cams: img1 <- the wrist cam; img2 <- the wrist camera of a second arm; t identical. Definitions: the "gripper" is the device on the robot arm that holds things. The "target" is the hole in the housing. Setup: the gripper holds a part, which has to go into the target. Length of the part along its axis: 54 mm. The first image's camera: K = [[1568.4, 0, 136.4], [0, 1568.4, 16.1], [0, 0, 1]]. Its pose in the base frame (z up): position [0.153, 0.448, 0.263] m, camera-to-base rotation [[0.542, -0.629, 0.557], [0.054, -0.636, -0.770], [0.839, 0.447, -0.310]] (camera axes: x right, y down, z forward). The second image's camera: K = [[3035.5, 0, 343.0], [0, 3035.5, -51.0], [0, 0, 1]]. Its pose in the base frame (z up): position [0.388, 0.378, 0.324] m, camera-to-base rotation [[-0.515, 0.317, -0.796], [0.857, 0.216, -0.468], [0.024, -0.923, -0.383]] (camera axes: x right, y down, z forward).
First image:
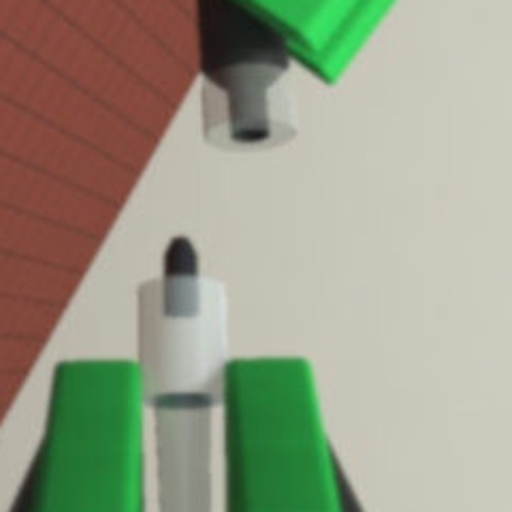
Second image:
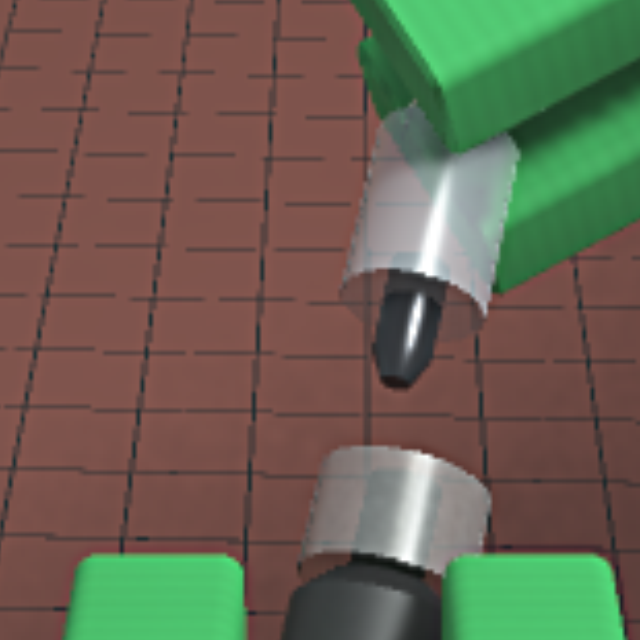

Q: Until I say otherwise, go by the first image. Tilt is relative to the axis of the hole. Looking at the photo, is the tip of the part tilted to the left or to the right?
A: To the right.
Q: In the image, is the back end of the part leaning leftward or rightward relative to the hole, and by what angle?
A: Leftward, 2.1°
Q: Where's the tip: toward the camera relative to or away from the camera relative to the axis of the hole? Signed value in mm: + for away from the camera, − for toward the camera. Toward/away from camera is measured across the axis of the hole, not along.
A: 4.1
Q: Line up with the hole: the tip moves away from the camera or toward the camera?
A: Toward
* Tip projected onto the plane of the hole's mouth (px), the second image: (361, 531)
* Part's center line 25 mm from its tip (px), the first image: (184, 464)
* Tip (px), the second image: (395, 383)
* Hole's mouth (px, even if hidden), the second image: (405, 484)
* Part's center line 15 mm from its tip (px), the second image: (439, 185)
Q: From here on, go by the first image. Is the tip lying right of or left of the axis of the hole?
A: Left
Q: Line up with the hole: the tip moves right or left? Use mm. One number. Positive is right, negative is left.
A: 8.7
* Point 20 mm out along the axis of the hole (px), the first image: (263, 308)
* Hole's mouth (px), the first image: (250, 135)
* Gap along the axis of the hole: 10.4 mm
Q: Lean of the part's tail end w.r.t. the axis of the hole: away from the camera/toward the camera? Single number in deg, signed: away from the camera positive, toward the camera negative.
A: 0.7
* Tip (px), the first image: (180, 238)
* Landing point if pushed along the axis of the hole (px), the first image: (175, 153)
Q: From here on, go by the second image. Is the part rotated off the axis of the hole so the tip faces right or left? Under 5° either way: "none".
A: none
